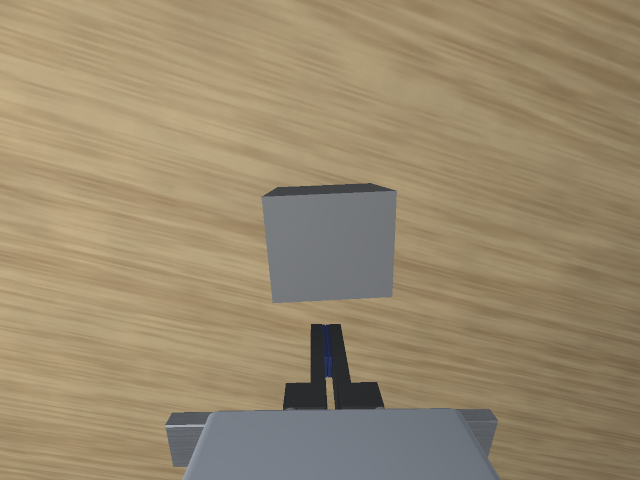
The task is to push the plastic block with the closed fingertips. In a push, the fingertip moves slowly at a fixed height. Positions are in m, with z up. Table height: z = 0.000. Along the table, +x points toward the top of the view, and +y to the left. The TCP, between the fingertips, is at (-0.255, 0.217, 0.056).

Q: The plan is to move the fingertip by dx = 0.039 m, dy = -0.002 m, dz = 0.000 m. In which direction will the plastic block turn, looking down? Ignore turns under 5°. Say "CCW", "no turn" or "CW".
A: no turn

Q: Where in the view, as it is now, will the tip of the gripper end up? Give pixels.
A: (328, 277)

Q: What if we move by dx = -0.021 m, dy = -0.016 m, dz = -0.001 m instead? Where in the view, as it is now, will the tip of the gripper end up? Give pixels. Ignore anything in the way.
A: (348, 357)

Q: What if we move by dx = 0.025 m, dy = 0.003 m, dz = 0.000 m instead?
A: (321, 299)

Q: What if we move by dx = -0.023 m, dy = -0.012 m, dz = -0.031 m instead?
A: (338, 333)

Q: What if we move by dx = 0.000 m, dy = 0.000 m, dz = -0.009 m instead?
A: (324, 324)
